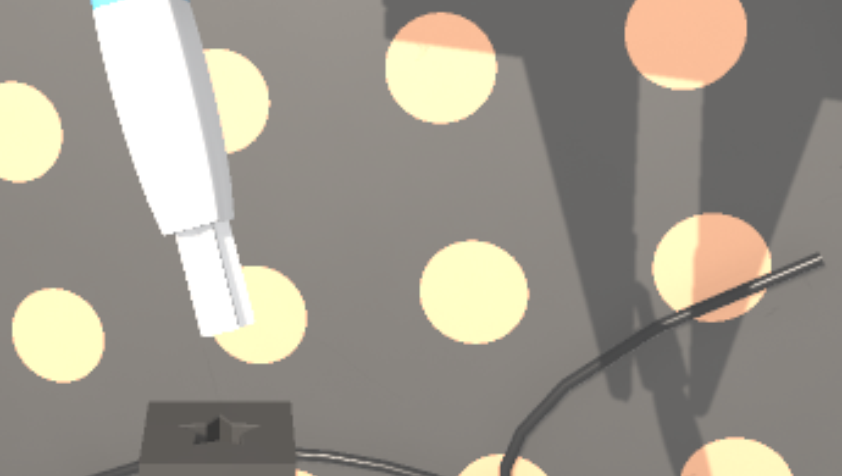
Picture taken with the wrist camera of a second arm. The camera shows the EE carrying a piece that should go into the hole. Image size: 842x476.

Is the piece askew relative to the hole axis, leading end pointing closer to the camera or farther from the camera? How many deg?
17 degrees closer

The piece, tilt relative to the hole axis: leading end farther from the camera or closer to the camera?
closer

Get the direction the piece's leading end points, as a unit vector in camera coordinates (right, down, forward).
[0.25, 0.97, -0.02]

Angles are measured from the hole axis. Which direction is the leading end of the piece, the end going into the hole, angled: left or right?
right

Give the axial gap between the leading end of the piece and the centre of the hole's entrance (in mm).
6

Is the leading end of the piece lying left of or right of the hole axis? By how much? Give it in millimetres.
1 mm right

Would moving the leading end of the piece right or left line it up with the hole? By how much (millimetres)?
1 mm left

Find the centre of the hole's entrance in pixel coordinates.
(218, 430)

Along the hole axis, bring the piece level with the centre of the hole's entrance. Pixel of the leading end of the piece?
(226, 397)

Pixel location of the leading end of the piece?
(226, 330)

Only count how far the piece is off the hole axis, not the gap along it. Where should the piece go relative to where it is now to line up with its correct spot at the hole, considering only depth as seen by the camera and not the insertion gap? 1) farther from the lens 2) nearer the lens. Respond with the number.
2

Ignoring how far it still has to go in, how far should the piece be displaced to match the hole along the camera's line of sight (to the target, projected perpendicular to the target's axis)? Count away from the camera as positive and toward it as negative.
-6 mm

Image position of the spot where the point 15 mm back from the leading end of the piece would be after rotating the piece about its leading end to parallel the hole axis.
(226, 138)

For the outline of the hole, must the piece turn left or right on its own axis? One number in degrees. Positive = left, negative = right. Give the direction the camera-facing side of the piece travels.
-10

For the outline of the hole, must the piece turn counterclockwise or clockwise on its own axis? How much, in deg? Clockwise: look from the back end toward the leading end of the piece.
10 degrees counterclockwise
